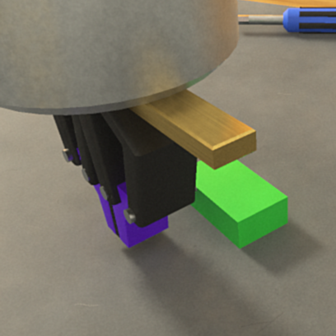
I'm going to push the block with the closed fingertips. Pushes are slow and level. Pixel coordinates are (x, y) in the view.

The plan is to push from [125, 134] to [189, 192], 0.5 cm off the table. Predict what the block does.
It slides, and turns counterclockwise by about 10° (seen from above).
